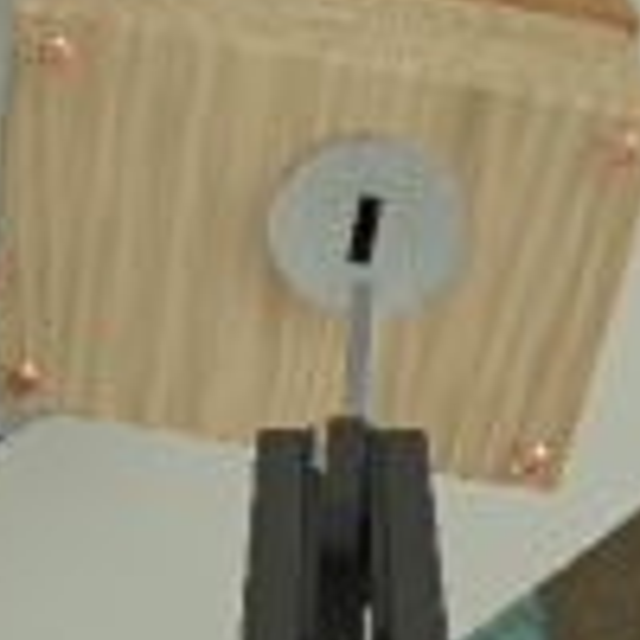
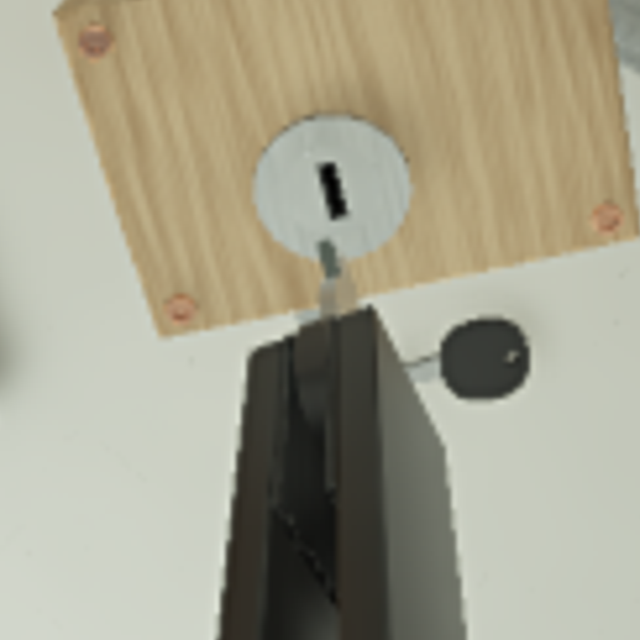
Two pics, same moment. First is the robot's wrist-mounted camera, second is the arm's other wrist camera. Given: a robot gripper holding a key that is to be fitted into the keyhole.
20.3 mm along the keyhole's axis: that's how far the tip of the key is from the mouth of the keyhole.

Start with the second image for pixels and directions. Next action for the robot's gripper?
Tilt the key's back end 3° away from the camera, pivoting on its tip. Roll it 11° clockwise, as seen from its back end. Move the key 1.0 mm toward the camera. Then guide it straight in.
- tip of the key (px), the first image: (365, 302)
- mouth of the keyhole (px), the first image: (364, 230)
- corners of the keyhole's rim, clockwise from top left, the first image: (359, 193), (384, 198), (369, 266), (345, 262)
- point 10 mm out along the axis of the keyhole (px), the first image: (364, 267)
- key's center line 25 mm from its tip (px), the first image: (354, 434)
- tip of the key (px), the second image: (335, 257)
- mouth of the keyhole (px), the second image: (332, 191)
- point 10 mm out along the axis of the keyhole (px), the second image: (333, 219)
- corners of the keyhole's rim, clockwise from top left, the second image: (315, 165), (335, 161), (349, 216), (329, 220)
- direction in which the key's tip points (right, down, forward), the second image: [-0.03, -0.38, 0.92]
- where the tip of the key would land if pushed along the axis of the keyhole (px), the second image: (334, 197)
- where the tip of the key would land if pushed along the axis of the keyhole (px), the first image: (366, 223)
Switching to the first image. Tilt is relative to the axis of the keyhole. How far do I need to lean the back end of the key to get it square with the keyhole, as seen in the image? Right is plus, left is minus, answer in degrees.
2°
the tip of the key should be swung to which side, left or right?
left
